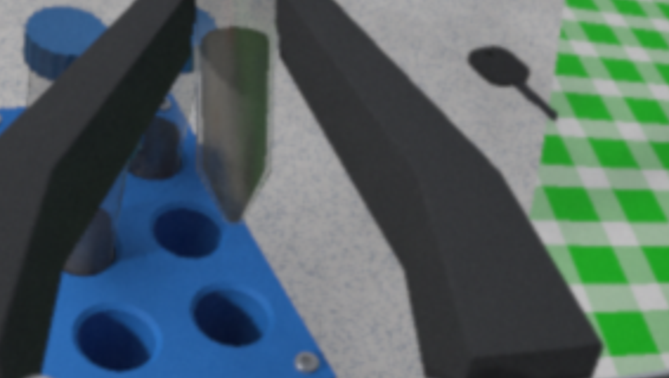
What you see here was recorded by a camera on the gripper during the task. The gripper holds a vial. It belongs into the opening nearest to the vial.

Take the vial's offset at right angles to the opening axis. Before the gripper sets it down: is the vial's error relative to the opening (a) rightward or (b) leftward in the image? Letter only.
b
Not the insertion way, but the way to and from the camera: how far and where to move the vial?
5.5 mm closer to the camera
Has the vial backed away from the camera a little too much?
Yes
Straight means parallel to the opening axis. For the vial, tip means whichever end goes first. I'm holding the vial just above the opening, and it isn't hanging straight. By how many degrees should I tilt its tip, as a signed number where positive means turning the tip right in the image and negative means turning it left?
-12.3°
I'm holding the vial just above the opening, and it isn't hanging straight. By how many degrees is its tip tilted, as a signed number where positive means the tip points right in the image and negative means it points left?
12.3°
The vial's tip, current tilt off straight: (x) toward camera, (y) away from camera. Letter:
x
